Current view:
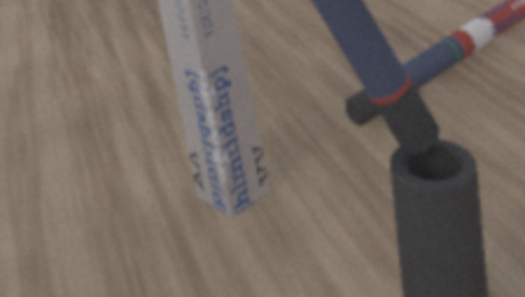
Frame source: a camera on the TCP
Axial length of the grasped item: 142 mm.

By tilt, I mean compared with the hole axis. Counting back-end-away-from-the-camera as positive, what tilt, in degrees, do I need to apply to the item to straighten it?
6 degrees
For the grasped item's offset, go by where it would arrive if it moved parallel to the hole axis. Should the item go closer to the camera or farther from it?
Closer
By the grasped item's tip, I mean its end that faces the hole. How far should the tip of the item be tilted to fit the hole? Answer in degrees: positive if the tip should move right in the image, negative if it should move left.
-23°
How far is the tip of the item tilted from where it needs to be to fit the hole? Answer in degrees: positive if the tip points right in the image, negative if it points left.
+23°
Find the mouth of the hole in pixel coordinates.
(432, 161)
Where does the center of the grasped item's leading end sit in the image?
(421, 140)
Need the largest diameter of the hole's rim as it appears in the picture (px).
55
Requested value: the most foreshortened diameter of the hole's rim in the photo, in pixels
32
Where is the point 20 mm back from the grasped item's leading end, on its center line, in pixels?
(377, 66)
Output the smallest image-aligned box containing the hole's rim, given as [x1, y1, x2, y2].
[405, 145, 460, 178]
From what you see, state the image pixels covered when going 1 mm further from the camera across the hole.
2.9
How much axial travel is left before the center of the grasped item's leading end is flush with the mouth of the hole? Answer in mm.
1.7 mm
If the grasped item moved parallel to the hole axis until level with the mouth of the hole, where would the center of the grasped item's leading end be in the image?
(422, 147)
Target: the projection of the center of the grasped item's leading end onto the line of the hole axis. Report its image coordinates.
(431, 154)
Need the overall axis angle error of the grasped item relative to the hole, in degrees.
24
